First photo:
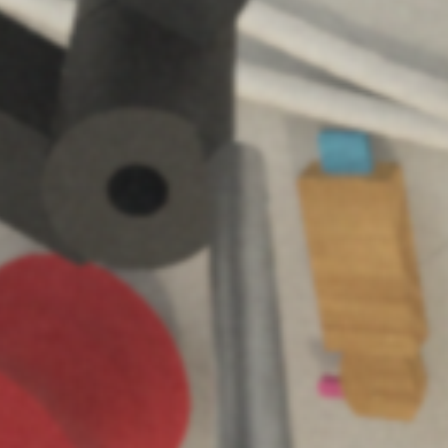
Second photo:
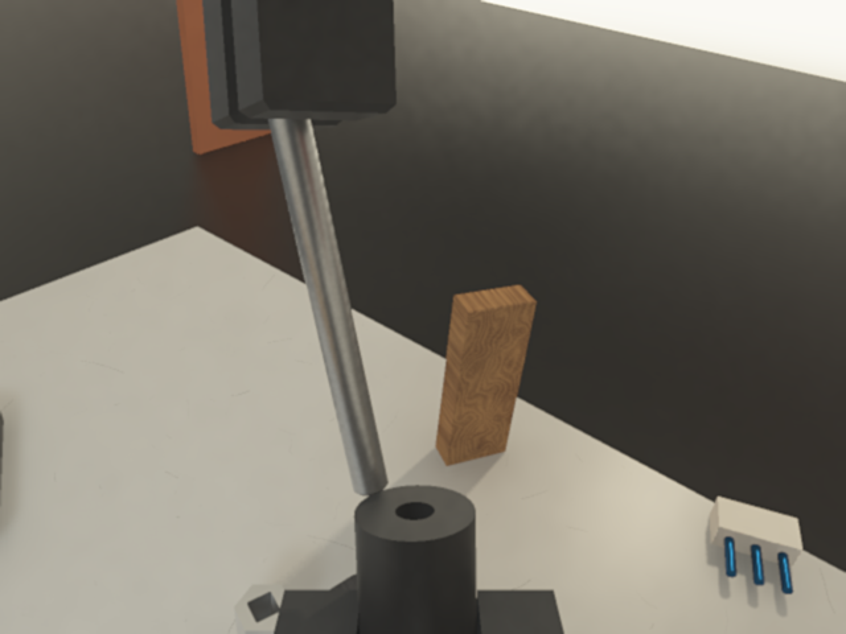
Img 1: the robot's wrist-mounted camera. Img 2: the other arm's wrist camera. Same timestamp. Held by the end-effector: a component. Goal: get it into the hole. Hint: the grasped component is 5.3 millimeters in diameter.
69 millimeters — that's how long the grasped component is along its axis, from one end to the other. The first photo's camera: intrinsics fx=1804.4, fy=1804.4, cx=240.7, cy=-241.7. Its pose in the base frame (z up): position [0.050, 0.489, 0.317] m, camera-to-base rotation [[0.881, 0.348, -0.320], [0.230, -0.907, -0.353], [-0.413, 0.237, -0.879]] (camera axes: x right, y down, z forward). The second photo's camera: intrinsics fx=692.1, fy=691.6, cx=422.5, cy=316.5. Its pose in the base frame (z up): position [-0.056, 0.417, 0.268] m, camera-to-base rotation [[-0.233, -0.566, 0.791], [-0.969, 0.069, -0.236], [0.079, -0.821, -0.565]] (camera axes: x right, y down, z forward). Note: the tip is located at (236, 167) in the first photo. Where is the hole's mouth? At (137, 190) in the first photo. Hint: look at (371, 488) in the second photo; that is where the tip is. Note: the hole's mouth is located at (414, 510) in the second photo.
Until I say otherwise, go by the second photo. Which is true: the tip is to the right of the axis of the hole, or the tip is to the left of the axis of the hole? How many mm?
left, 6.0 mm
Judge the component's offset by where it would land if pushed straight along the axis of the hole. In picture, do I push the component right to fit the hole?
Yes
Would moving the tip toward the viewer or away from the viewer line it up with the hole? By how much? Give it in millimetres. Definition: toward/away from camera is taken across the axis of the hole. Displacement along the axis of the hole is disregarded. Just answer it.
toward, 6.8 mm
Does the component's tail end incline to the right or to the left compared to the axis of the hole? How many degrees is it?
left, 9.3°
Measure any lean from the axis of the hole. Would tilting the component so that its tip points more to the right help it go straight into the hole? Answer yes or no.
no
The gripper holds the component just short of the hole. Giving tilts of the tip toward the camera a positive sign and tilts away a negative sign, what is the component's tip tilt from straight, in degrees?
-1.9°
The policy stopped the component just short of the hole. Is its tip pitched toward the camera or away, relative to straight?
Its tip is pitched away from the camera.
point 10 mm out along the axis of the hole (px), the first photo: (129, 262)
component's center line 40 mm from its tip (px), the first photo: (252, 433)
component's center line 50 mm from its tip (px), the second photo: (294, 143)
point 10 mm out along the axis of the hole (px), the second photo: (412, 441)
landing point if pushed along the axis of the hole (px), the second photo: (371, 491)
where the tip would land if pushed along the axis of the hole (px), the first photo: (237, 164)
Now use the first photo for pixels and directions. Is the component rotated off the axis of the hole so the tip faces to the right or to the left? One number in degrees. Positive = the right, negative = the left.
-1.5
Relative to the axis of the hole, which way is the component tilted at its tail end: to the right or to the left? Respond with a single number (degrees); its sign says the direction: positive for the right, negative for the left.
+1.5
